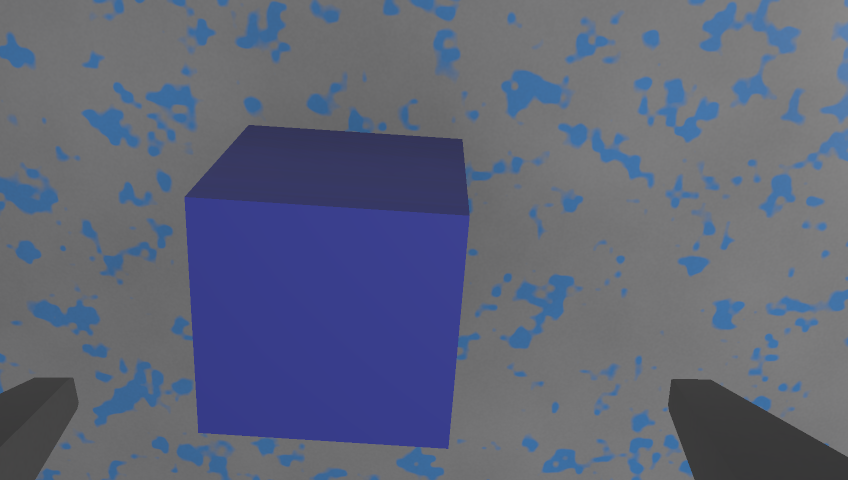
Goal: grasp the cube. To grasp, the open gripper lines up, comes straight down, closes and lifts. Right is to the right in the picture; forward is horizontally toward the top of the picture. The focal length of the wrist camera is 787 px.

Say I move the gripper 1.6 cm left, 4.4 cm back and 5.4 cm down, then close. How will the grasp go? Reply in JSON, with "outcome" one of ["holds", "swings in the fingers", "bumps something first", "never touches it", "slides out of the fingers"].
{"outcome": "never touches it"}

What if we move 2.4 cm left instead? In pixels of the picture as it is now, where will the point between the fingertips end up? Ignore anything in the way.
(203, 389)
